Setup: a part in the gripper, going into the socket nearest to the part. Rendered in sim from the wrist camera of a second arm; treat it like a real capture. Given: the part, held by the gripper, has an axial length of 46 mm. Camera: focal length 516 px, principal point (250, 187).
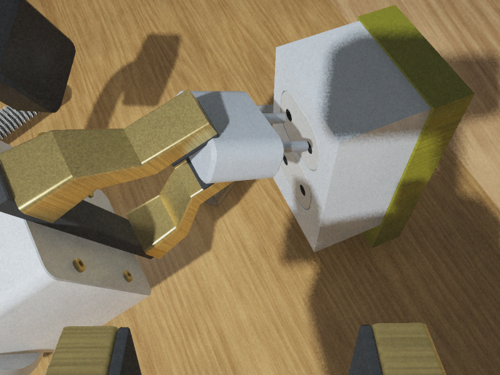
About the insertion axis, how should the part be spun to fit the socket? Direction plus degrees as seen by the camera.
CW 10°
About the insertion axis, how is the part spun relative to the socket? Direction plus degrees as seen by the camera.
CCW 10°
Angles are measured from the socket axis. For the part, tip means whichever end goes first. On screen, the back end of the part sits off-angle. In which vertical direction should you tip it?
Down
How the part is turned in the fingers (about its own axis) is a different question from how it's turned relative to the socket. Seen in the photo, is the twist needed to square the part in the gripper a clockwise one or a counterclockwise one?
It's a clockwise twist.
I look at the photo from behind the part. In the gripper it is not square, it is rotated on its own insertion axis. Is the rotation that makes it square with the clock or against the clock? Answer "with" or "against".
with
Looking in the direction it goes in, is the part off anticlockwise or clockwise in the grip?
anticlockwise
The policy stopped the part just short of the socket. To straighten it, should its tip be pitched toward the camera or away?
Its tip should be pitched toward the camera.
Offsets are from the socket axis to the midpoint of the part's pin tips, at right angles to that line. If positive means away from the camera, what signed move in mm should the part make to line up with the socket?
+9.8 mm
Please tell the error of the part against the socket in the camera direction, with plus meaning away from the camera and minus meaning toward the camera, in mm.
-9.8 mm
